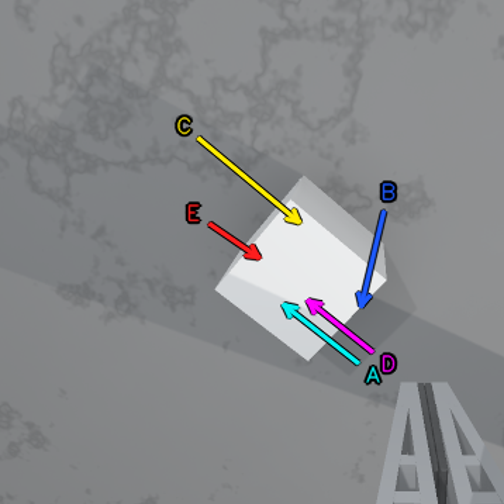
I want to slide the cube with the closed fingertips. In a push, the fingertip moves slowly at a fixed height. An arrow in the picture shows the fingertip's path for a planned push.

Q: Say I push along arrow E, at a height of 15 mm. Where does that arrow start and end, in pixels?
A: From (210, 224) to (258, 257)

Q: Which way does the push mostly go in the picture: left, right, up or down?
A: right

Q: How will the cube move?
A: It slides, and turns counterclockwise by about 15° (seen from above).
